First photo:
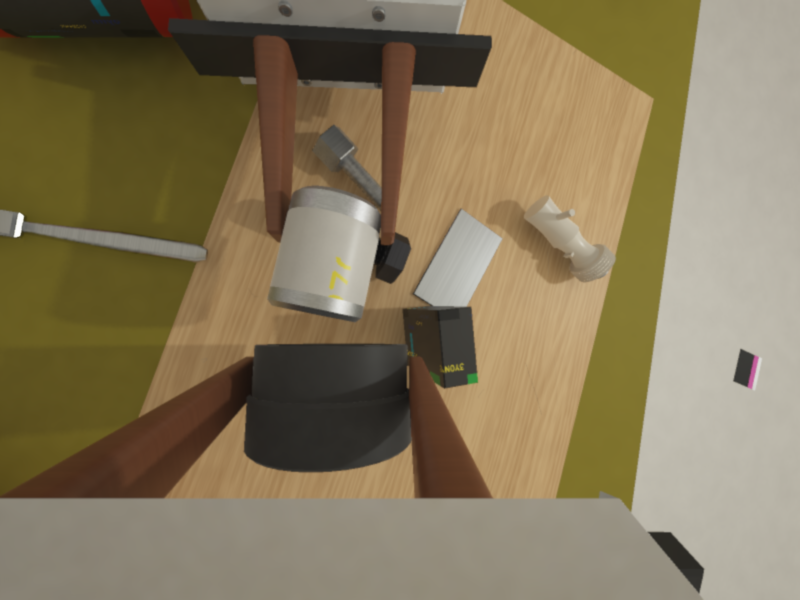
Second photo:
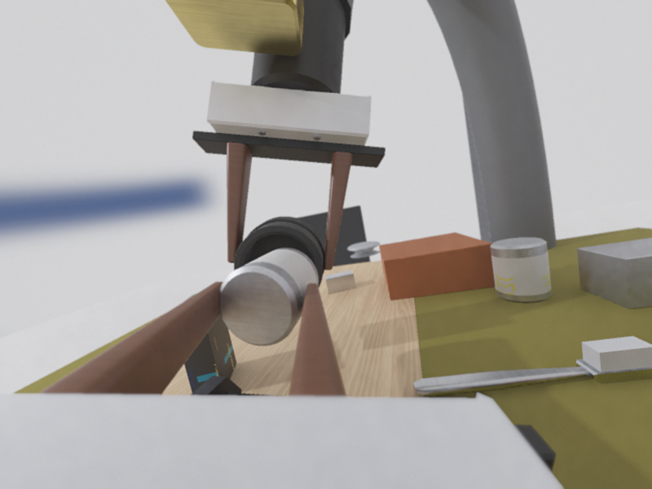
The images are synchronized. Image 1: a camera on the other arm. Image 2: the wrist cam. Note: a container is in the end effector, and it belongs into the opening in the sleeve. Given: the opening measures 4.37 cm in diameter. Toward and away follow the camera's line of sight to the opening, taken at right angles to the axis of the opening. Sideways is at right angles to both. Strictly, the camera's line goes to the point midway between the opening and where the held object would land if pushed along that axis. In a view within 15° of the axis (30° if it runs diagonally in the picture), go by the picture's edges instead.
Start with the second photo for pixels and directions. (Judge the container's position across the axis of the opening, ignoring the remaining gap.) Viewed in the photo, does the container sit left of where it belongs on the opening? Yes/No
No
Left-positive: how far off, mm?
-7.4 mm
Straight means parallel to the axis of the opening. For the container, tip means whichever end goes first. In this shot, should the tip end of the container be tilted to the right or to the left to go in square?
It should be tilted to the left.
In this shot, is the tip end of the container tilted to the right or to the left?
It's tilted to the right.
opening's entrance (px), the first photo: (334, 344)
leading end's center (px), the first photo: (314, 314)
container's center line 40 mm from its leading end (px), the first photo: (337, 214)
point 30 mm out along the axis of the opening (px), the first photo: (336, 266)
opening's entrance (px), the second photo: (278, 269)
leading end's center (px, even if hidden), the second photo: (288, 277)
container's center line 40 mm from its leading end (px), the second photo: (258, 305)
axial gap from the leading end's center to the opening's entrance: 11.4 mm
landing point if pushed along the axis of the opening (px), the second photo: (291, 271)
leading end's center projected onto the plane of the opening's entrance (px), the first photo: (313, 344)
